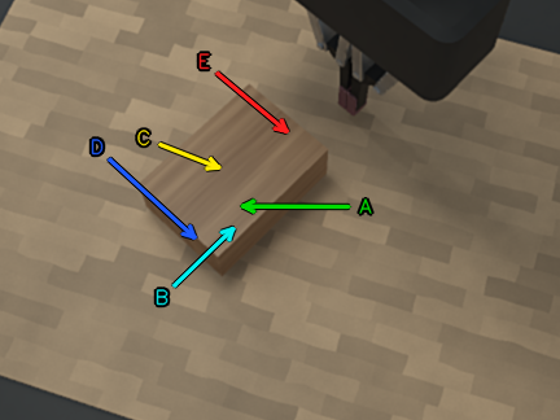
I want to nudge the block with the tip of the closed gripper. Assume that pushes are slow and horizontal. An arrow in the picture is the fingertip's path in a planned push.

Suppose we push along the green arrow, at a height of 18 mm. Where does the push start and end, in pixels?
From [348, 206] to [243, 206]

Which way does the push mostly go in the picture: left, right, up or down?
left

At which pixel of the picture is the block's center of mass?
[235, 178]

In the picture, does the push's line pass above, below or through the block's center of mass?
Below it

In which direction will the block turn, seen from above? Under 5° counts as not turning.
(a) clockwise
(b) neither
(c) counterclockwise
a
